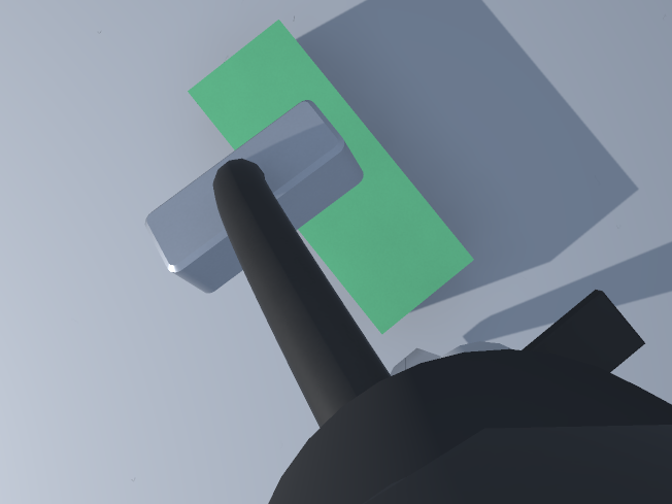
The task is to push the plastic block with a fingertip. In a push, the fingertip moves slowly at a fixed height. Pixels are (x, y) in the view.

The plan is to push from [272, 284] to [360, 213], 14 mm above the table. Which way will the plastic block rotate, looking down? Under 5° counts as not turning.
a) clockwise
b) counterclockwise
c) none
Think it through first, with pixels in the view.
In the view, it goes mostly right.
The center of mass is at [331, 178].
The push's line passes below the center of mass.
Pushing right, below the center of mass, turns it counterclockwise.
Answer: b
